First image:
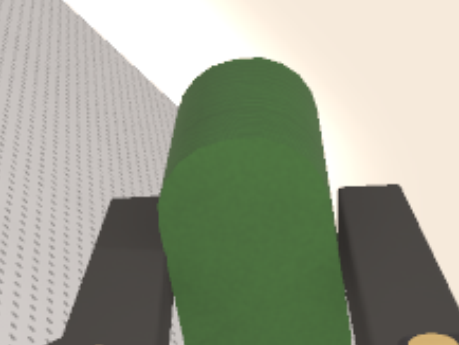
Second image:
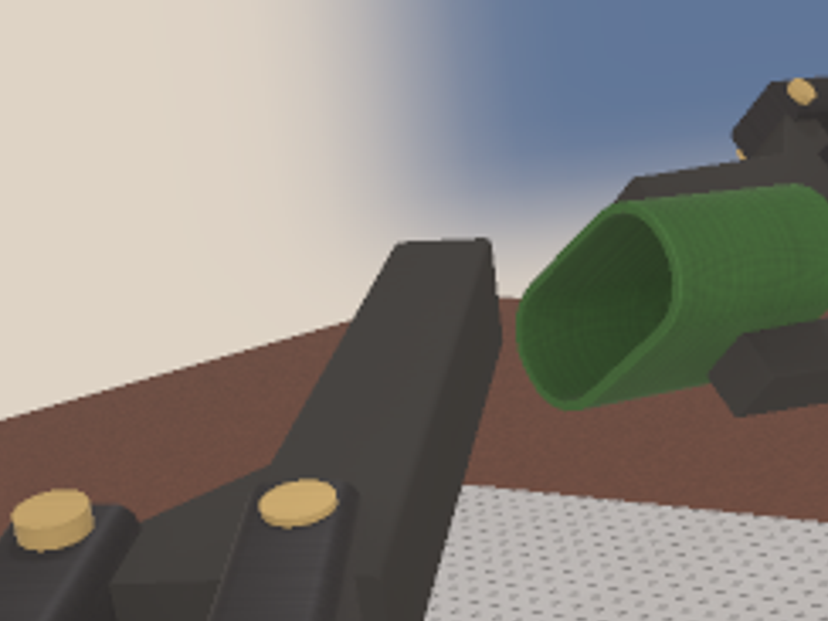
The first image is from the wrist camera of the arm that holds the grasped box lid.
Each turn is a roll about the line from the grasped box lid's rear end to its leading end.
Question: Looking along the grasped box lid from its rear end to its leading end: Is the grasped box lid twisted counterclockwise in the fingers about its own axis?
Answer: Yes
